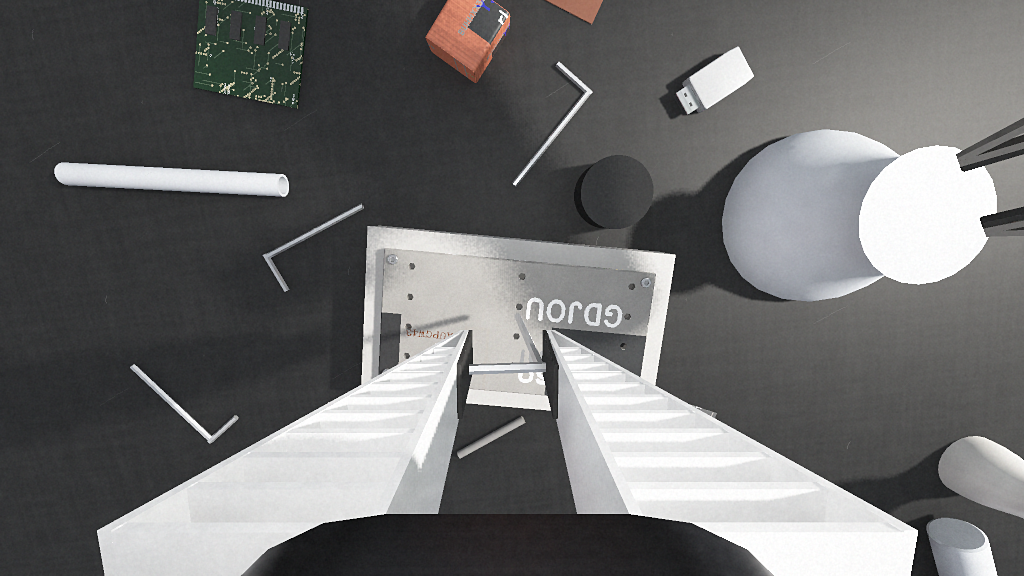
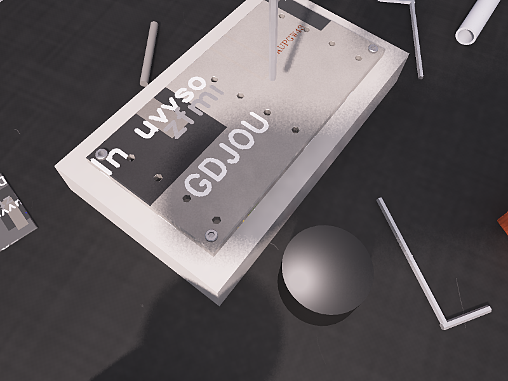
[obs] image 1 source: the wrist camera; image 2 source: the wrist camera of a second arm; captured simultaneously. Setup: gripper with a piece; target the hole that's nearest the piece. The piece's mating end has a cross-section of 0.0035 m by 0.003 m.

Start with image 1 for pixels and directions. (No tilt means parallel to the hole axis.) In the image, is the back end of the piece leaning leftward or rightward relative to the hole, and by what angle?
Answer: Rightward, 5°
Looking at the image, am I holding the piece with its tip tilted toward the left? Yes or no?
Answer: Yes
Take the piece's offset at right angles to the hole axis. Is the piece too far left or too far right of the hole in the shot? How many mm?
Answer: Left, 1.4 mm
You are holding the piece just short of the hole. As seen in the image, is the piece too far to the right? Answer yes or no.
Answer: No
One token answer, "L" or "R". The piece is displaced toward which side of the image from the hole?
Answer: L
